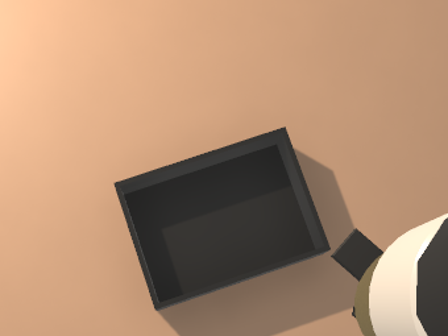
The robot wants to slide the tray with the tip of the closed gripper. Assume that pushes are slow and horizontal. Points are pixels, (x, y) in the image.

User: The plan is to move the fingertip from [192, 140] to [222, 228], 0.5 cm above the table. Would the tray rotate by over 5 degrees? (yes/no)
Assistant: no
